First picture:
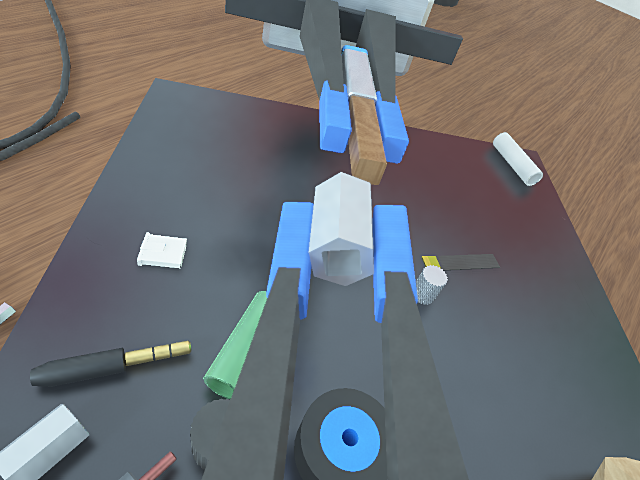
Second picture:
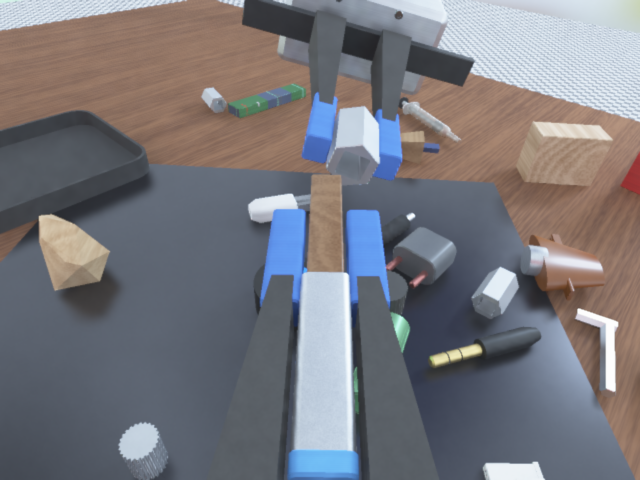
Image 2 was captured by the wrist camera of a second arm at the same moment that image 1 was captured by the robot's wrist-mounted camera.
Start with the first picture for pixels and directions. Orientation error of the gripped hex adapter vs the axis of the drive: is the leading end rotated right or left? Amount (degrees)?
4° right
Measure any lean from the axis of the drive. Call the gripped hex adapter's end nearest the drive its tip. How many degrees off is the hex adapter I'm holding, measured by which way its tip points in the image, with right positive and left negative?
4°
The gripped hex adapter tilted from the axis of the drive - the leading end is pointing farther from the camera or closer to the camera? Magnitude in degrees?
1° farther
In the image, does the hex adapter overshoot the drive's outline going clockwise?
No.
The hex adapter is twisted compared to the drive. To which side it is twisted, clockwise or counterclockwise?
Counterclockwise
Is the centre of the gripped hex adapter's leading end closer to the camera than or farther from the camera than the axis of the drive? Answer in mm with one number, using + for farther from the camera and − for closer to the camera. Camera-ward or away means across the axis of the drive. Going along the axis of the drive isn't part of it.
-2
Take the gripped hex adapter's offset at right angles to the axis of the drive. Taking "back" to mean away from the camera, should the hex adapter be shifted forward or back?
back
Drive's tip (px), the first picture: (369, 172)
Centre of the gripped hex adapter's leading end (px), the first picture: (344, 196)
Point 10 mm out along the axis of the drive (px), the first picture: (372, 191)
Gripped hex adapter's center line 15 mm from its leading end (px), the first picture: (343, 229)
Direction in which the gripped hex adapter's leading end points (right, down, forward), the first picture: [0.06, -0.70, 0.71]
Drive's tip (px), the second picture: (326, 186)
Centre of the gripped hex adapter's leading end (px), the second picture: (352, 166)
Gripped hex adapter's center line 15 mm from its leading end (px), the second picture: (353, 143)
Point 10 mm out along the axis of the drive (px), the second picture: (326, 169)
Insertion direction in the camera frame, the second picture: [-0.01, 0.69, -0.72]
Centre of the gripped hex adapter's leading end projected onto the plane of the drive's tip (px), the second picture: (353, 189)
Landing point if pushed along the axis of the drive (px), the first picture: (342, 170)
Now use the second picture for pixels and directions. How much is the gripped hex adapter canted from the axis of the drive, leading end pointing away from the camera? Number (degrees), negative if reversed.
0
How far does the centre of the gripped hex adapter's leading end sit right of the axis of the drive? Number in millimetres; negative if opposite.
9
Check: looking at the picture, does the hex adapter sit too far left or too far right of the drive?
Too far right
